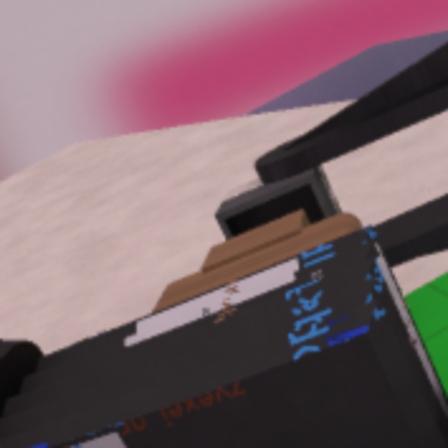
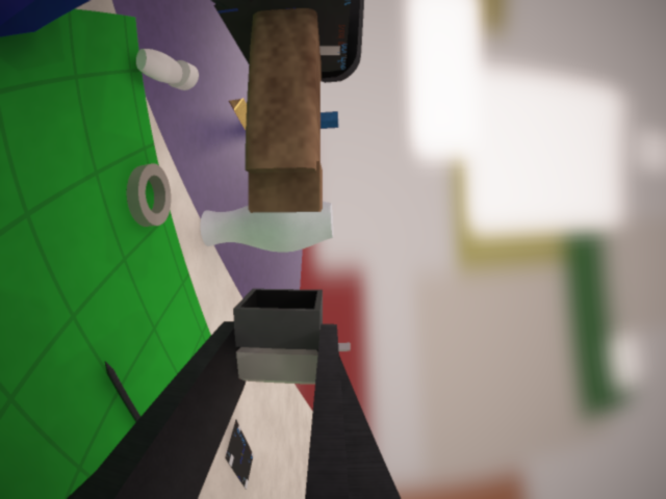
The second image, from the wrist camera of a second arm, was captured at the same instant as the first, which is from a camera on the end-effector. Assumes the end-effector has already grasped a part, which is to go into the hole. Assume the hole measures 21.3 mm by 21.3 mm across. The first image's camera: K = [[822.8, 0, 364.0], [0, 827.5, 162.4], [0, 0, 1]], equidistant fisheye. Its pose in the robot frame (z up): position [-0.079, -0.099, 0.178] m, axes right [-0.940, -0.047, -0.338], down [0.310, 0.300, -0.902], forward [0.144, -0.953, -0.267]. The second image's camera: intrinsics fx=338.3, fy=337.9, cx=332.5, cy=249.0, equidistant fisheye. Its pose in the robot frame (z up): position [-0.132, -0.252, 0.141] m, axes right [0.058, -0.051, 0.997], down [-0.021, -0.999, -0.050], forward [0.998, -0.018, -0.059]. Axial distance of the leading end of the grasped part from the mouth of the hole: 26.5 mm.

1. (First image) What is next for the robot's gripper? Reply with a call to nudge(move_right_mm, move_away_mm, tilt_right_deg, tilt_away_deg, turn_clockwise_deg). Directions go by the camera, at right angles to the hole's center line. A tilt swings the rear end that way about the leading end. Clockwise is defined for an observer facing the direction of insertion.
nudge(0.3, 2.9, 0, 0, 0)
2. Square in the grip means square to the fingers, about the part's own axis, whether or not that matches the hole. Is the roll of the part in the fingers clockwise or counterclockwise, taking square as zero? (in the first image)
Counterclockwise
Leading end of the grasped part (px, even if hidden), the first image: (278, 270)
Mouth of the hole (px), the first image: (285, 243)
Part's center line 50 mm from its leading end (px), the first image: (250, 395)
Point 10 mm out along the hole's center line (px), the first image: (282, 257)
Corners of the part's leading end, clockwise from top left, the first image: (215, 246), (302, 210), (340, 294), (255, 327)
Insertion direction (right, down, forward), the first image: [-0.03, -0.21, 0.98]
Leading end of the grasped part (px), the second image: (288, 212)
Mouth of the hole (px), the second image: (282, 298)
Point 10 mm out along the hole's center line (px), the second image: (281, 266)
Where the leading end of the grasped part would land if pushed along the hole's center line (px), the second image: (289, 299)
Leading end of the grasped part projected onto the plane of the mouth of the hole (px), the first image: (286, 231)
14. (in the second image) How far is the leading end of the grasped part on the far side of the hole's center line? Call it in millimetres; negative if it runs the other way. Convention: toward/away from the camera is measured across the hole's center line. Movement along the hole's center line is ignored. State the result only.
-2
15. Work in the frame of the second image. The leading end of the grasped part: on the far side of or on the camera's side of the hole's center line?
Camera's side
